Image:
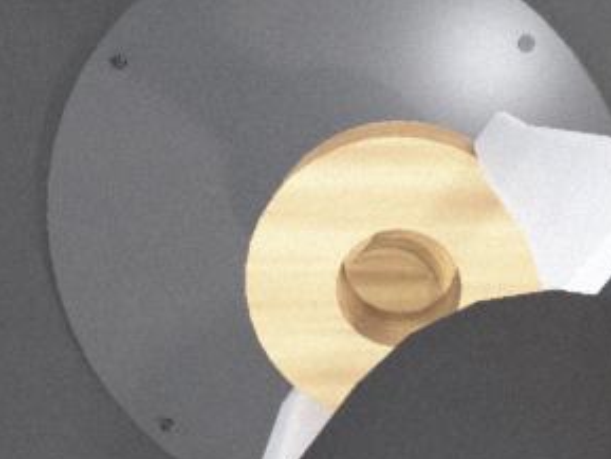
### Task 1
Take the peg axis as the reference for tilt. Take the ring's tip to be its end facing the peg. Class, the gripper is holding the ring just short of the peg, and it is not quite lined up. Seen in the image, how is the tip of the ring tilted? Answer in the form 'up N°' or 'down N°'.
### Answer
up 5°

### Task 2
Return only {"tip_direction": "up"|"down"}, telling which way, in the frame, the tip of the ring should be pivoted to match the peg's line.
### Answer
{"tip_direction": "down"}

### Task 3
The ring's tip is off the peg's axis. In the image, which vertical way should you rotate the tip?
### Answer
Down

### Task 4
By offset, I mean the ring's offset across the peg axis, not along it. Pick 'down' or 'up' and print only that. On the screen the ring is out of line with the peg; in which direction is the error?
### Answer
up

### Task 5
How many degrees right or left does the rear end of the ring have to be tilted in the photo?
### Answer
8° left.

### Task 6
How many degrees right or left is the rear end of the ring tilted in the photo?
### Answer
8° right.

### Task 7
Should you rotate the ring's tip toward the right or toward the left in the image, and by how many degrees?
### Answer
Toward the right, 8°

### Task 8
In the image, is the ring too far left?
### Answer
No
